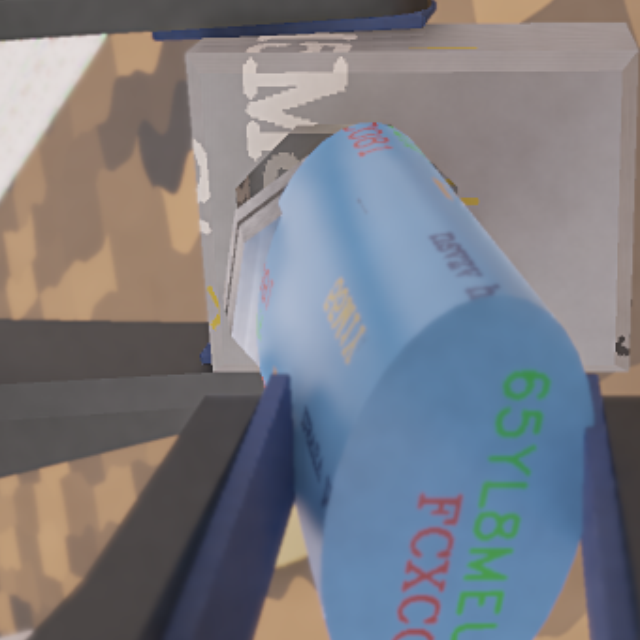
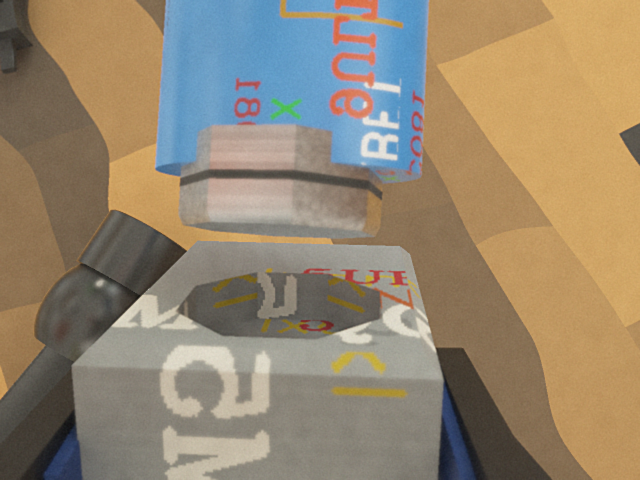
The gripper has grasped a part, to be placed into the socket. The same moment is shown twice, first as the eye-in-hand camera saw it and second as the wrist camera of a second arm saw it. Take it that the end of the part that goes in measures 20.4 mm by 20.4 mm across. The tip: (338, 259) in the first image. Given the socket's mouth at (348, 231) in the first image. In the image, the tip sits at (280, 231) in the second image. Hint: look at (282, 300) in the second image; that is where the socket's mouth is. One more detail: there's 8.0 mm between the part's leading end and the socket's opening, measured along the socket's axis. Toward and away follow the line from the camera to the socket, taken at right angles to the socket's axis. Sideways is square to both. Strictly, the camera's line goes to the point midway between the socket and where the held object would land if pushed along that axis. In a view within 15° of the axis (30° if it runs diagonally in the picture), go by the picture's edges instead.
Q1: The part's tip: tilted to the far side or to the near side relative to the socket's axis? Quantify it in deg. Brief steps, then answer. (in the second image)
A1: If it were straight, the part would be seen about 77° from end-on
It's seen about 94° from end-on
Its rear end leans 94 - 77 = 17° to the far side, so its tip points to the near side
=> 17° to the near side

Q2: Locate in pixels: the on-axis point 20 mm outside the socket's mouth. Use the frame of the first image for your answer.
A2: (319, 312)

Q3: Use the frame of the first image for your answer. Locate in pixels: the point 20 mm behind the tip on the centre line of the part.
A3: (381, 351)

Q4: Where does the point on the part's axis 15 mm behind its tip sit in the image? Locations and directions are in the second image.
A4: (288, 95)

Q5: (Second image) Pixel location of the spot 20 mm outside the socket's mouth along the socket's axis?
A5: (282, 118)

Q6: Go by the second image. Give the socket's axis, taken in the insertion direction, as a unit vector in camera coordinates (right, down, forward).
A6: [-0.01, 0.97, 0.24]

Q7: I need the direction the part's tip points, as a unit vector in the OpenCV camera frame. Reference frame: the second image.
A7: [-0.05, 1.00, -0.06]

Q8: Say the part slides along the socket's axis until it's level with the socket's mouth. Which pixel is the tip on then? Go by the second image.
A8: (280, 300)

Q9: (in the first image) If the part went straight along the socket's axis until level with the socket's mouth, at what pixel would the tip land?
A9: (348, 229)
